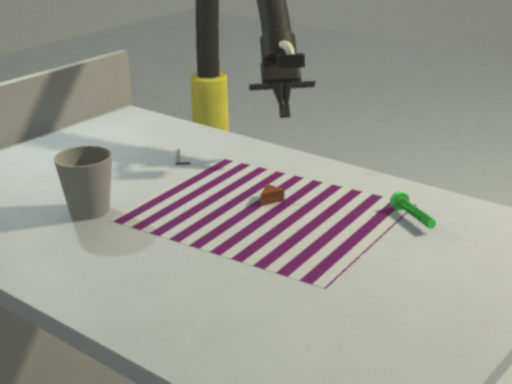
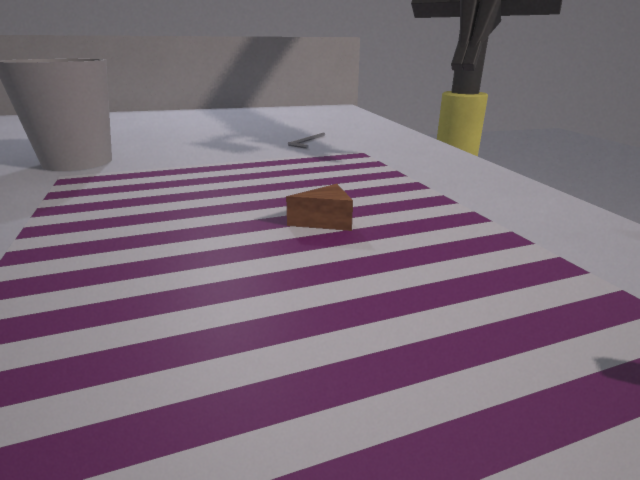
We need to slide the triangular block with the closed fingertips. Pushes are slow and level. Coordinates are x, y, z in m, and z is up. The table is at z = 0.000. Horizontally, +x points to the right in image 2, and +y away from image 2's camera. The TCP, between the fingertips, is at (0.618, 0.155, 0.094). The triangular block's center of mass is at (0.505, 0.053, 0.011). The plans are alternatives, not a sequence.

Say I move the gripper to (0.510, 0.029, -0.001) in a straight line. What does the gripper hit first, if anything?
The triangular block

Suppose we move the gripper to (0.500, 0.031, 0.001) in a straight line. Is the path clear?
No.

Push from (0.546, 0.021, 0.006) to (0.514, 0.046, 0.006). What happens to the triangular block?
It slides along with almost no turn.

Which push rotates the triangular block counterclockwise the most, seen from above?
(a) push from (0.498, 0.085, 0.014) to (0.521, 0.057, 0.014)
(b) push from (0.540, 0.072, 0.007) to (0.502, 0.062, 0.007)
(b)

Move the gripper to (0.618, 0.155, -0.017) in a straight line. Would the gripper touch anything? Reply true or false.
true
